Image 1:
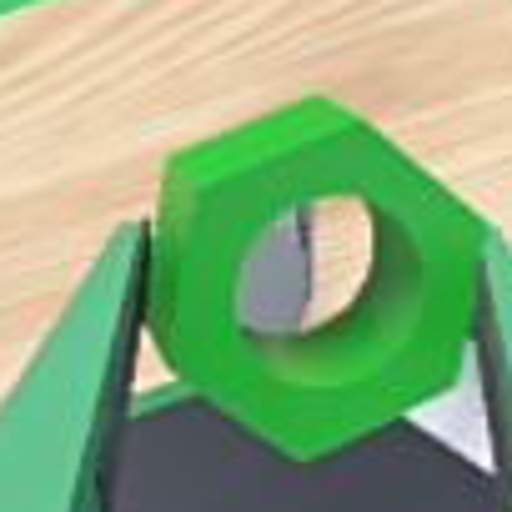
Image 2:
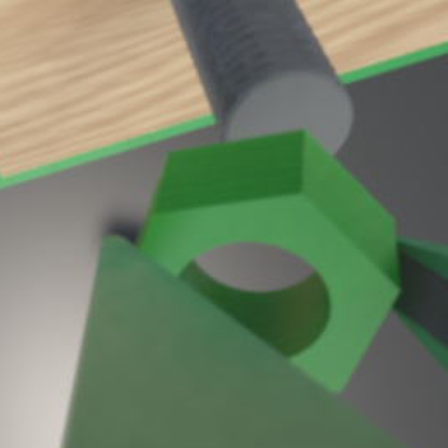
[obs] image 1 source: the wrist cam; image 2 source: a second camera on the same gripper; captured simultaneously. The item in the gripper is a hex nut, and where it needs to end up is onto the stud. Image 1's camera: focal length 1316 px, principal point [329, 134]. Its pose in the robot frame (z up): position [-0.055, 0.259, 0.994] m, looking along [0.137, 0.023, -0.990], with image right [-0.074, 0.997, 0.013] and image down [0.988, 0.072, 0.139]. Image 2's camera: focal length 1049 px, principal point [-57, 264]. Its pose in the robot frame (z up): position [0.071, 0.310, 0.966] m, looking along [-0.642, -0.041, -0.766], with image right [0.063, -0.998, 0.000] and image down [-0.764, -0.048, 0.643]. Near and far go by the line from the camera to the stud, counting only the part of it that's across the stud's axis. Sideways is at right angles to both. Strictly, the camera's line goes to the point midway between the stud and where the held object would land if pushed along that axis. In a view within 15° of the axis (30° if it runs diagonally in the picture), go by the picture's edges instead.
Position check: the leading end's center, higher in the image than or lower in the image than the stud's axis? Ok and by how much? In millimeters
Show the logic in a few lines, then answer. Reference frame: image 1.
Leading end at [288, 248], stud at [236, 285]
Gap along the axis ≈ 15.5 mm
Pushed straight on, it lands at [290, 221]
Its miss has a component of 63.6 px up in the image
Scale that way ≈ 7.71 px/mm
Offset = 63.6 / 7.71 = 8.2 mm
Answer: Higher, 8.2 mm

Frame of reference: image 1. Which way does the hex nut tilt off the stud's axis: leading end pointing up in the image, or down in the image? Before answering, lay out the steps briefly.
Leading end at [288, 248]
10 mm back along its center line: [313, 274]
If it were straight, that would be at [286, 269]
The difference has a component of 5.3 px down in the image
At about 9.08 px/mm, that's 5.3 / 9.08 = 0.6 mm
Its rear end leans asin(0.6 / 10) = 3° that way, so its leading end points up in the image
Answer: Up

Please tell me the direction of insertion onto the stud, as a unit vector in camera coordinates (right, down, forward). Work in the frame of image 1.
[-0.01, -0.14, 0.99]

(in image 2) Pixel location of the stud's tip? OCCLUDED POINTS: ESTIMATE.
[288, 128]

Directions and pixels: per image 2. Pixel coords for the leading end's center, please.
[256, 234]

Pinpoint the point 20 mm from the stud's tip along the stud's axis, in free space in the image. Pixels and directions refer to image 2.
[325, 207]

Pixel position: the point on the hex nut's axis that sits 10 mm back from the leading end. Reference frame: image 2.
[252, 274]

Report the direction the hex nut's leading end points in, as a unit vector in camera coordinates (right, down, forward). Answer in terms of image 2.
[0.28, -0.57, 0.77]

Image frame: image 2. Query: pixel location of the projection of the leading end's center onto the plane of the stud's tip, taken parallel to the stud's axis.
[234, 173]
